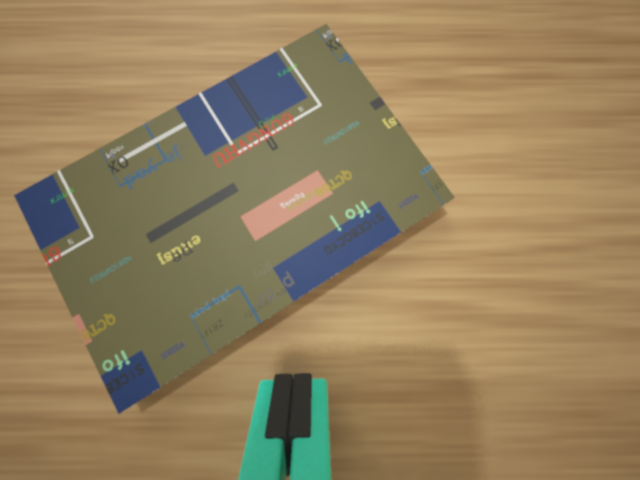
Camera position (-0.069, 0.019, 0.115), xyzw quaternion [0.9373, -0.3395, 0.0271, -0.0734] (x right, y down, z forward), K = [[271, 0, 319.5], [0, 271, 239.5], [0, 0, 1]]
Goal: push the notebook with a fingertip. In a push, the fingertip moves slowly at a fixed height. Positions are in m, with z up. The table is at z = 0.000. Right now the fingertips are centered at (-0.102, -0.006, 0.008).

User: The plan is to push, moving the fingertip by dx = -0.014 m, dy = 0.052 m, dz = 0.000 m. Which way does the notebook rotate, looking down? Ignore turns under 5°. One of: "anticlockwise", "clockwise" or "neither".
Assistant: clockwise

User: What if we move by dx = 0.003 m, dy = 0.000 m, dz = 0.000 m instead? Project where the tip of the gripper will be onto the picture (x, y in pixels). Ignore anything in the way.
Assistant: (300, 387)
